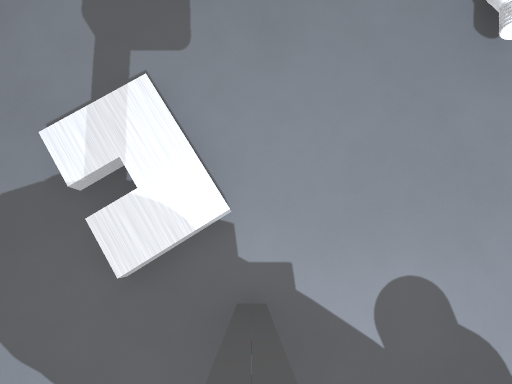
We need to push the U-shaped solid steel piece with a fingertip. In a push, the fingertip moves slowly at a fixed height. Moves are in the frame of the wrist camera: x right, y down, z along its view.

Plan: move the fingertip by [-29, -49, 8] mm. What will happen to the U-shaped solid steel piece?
It slides, and turns counterclockwise by about 10° (seen from above).

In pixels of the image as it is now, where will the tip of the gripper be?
[189, 196]
